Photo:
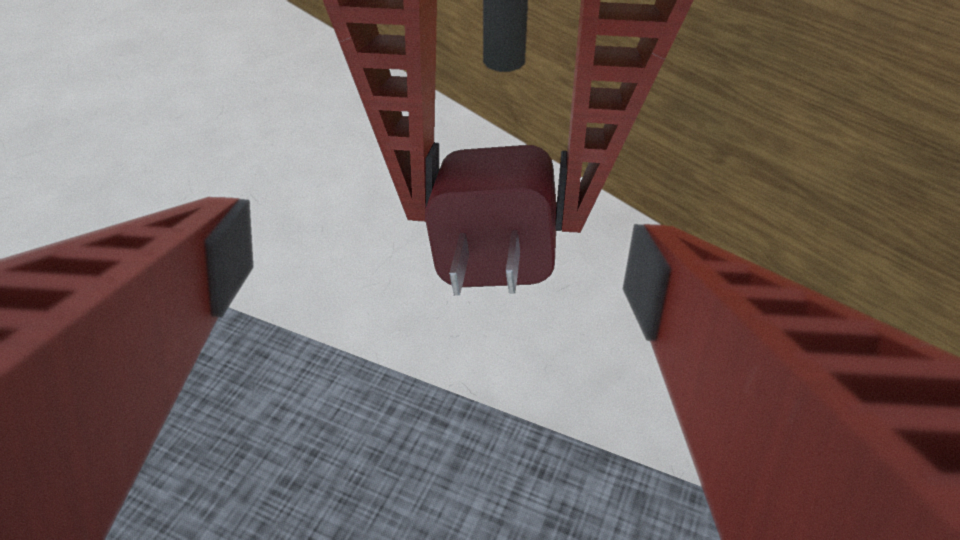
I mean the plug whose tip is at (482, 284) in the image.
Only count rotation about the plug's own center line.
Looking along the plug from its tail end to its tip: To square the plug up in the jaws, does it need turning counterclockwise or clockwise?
counterclockwise
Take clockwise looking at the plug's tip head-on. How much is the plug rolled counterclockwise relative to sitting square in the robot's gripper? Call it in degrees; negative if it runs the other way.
8
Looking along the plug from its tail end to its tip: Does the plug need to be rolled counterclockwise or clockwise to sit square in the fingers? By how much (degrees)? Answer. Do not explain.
counterclockwise, 8°
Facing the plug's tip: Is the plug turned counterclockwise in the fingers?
yes
